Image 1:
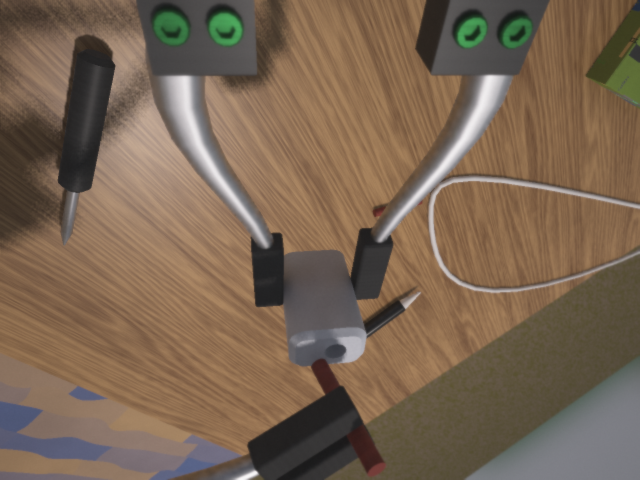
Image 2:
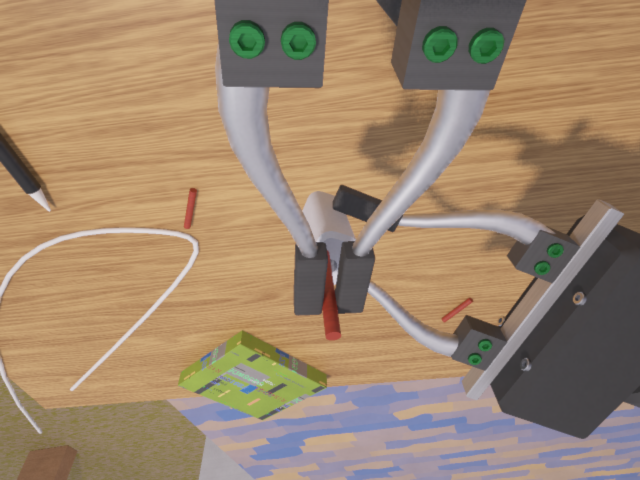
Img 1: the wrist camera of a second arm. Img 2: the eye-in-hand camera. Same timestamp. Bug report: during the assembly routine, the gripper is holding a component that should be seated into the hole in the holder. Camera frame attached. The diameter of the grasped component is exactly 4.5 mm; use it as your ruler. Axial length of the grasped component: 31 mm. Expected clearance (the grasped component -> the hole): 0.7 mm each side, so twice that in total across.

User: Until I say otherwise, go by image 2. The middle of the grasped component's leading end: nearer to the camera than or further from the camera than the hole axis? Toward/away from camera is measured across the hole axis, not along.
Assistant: Nearer
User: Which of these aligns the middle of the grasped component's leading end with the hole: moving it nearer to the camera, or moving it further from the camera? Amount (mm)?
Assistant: Further, 6.0 mm
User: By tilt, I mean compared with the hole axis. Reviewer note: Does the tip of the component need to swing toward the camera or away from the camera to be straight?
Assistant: The tip needs to swing 15.5° away from the camera.
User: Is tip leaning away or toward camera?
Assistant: toward
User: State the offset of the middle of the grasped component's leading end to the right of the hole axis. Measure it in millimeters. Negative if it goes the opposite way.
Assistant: -0.9
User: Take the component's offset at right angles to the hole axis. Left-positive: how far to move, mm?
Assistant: -0.9 mm
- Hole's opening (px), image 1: (335, 351)
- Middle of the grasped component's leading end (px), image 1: (318, 364)
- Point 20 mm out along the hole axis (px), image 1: (350, 421)
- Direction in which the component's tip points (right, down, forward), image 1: [-0.40, -0.51, 0.76]
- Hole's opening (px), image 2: (328, 266)
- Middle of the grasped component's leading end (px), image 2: (322, 253)
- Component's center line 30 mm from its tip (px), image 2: (333, 333)
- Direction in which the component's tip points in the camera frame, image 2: [-0.09, -0.72, 0.68]
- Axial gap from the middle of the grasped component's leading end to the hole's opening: 0.7 mm
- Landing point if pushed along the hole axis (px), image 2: (322, 252)
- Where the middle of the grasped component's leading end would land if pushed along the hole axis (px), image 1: (318, 362)
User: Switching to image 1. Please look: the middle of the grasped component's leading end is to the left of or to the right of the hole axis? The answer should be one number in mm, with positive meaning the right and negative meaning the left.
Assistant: -5.0
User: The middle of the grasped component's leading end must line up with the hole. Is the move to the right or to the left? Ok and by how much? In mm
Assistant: Right, 5.0 mm
